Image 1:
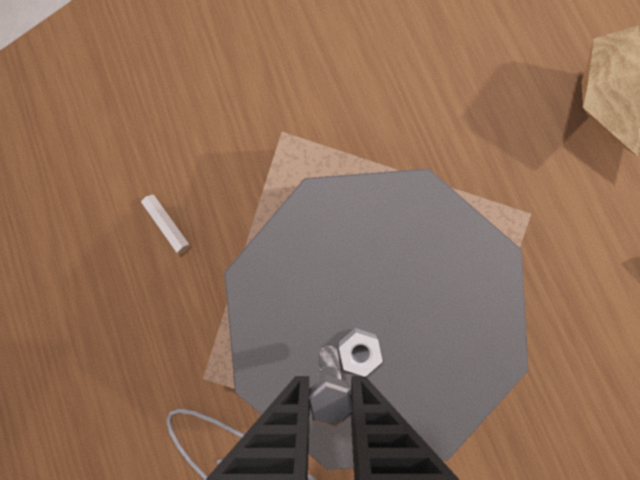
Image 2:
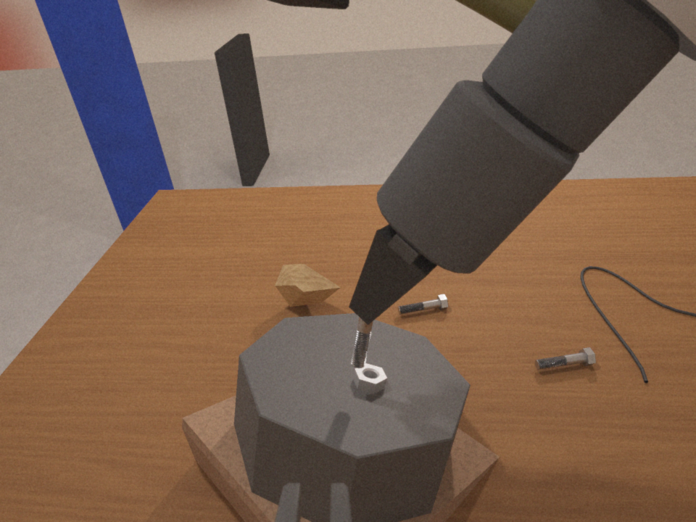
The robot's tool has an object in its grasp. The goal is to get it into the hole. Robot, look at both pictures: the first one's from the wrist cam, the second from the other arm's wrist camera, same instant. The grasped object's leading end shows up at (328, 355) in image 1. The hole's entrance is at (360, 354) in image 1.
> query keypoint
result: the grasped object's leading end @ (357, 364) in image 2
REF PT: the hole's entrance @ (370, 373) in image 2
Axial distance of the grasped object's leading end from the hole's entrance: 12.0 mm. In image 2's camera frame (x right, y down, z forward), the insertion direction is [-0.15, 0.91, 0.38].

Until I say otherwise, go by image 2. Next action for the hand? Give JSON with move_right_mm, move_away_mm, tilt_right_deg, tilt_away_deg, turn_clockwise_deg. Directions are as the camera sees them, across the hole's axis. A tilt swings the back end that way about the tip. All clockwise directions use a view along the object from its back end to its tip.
{"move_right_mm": 8.3, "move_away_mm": 11.8, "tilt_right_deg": 0, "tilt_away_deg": 0, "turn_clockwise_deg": 0}
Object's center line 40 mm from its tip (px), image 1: (330, 399)
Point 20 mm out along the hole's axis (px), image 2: (376, 344)
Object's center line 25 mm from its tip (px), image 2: (365, 325)
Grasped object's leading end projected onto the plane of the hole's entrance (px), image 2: (354, 382)
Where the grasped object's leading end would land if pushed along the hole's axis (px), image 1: (328, 345)
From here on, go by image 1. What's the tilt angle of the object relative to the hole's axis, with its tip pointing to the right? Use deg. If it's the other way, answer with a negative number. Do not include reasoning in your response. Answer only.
0
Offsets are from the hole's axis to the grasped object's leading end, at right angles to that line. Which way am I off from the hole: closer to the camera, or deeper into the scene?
Closer to the camera.
